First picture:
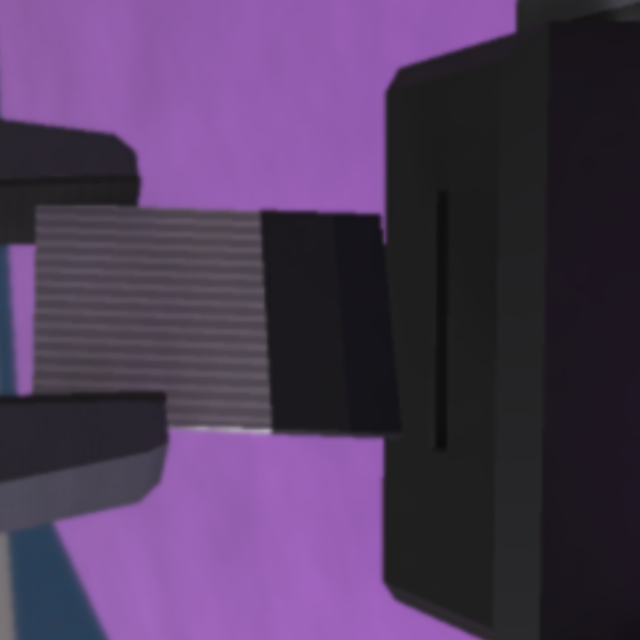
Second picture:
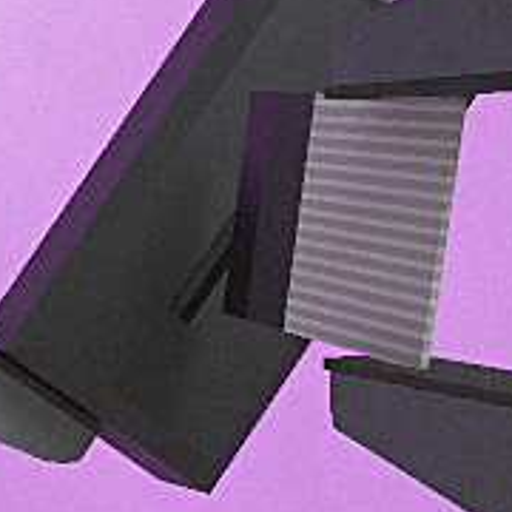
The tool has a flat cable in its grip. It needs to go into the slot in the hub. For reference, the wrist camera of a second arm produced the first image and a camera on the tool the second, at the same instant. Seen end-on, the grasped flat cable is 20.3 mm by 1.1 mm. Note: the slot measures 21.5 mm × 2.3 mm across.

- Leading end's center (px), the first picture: x=389, y=322
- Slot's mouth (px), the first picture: x=439, y=320
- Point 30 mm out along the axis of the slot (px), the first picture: x=87, y=330
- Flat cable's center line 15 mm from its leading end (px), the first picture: x=202, y=316
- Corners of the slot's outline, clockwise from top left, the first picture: x=433, y=191, x=447, y=189, x=444, y=449, x=431, y=446
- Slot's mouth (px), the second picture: x=242, y=225
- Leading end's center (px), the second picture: x=241, y=203
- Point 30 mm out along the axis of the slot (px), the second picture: x=404, y=203
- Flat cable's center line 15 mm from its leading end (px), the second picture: x=336, y=218
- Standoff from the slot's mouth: 6 mm
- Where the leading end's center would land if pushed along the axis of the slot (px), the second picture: x=216, y=207
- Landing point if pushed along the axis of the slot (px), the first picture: x=457, y=320

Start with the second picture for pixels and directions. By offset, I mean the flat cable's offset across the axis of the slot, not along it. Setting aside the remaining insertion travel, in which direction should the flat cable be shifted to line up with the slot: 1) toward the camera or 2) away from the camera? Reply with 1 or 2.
2

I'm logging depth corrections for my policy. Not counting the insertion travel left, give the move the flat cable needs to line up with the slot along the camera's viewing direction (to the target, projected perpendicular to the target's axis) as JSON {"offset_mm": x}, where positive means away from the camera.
{"offset_mm": 2}

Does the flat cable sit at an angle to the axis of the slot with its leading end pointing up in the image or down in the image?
Up

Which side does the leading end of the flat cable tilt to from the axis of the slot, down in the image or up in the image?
Up

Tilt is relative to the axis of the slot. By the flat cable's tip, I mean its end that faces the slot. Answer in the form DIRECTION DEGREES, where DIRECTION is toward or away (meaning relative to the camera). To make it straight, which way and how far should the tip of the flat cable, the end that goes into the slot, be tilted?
away 5

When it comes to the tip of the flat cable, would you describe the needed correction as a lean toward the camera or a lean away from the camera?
Away

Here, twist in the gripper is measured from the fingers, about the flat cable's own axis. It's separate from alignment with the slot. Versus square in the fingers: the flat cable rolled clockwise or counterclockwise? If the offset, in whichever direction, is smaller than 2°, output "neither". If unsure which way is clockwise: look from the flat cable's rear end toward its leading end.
Clockwise

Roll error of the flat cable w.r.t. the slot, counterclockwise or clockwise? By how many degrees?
31° counterclockwise

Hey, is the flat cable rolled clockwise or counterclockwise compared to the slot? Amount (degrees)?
31° counterclockwise

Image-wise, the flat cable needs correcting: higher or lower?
Lower

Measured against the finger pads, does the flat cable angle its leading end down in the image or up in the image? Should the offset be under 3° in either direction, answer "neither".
Up
